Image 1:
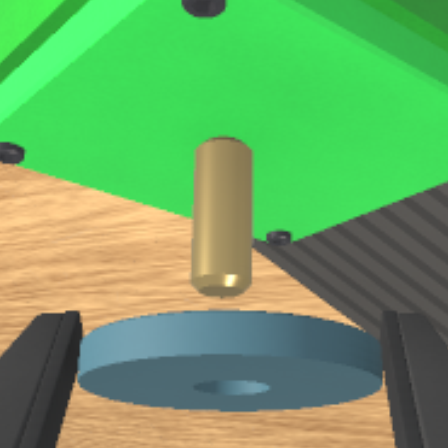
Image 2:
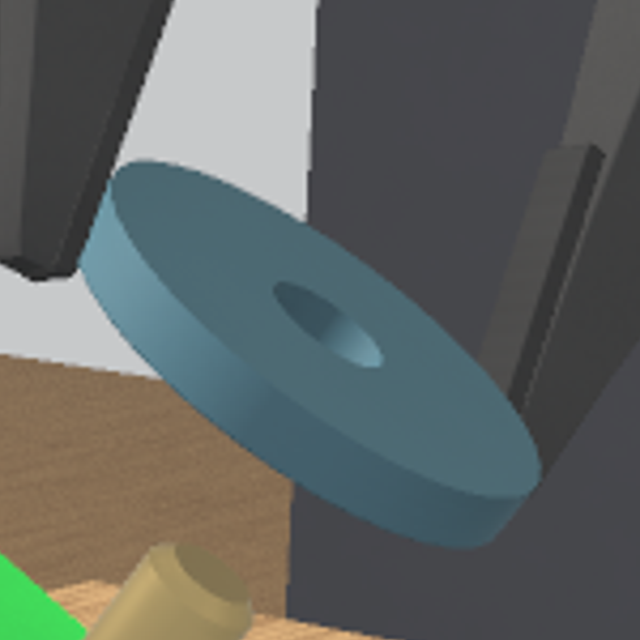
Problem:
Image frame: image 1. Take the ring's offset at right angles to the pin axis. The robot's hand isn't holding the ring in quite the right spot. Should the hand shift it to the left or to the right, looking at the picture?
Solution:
It should shift it to the left.

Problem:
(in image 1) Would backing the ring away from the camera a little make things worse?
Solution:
No

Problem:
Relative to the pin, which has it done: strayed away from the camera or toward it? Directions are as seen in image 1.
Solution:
toward
